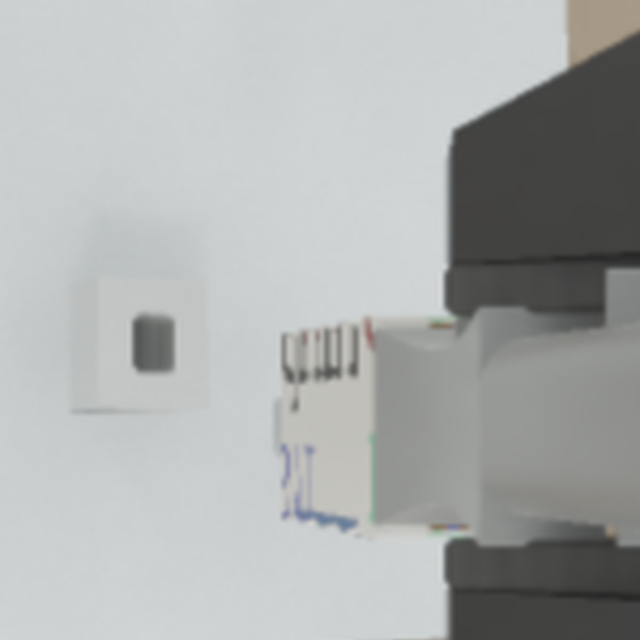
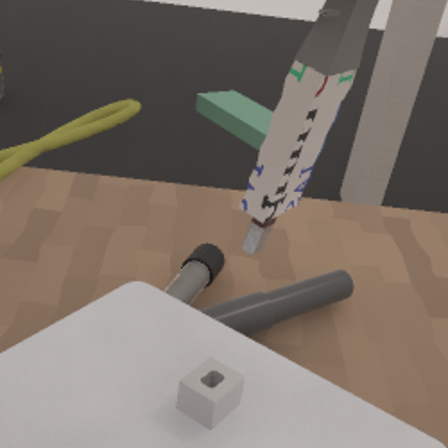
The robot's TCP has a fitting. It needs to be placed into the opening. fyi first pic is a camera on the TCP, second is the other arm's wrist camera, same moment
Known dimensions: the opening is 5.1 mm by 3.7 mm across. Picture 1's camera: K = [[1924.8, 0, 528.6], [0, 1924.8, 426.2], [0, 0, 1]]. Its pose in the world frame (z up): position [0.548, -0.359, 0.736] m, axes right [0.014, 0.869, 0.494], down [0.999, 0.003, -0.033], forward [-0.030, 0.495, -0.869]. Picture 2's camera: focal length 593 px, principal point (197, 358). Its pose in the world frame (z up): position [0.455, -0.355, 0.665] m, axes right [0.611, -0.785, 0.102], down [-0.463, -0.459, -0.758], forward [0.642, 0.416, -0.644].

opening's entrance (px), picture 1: (154, 343)
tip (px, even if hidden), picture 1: (292, 426)
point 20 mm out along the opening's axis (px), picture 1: (241, 324)
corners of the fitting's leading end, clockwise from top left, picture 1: (274, 400), (309, 400), (309, 453), (274, 453)
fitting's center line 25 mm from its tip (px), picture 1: (382, 426)
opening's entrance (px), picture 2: (212, 378)
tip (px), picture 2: (252, 248)
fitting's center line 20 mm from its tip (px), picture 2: (291, 152)
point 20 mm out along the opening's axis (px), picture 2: (225, 301)
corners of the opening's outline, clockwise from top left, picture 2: (198, 380), (213, 368), (226, 376), (212, 388)
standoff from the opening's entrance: 2.80 cm
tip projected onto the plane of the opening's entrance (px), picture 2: (231, 359)
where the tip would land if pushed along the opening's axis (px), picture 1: (162, 437)

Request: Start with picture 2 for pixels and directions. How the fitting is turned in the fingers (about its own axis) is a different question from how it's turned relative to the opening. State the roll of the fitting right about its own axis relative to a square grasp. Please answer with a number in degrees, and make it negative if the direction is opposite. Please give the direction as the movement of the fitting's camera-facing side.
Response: 0

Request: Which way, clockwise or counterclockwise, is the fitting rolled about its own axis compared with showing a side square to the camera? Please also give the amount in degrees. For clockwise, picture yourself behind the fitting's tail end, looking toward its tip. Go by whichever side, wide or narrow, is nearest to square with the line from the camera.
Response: Unclear from this view: somewhere between 45 degrees clockwise and 15 degrees clockwise. A closer look or another angle would help.

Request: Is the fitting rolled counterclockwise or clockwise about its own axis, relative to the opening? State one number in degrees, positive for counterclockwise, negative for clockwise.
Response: 0

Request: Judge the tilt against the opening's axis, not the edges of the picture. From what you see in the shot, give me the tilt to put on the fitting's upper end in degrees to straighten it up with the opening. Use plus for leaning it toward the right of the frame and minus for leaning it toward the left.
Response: -10°

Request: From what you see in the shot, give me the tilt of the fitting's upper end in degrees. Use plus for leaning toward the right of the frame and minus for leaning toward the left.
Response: 10°

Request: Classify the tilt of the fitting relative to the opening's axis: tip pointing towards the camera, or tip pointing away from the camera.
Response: away

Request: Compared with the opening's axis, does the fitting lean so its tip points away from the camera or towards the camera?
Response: away

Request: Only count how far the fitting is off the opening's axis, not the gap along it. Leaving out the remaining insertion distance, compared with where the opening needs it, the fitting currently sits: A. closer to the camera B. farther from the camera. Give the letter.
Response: B

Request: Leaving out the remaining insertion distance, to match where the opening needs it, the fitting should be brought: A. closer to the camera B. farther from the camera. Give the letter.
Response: A

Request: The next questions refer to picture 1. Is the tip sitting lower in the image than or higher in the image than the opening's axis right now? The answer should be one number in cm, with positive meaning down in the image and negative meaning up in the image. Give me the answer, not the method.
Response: 0.79
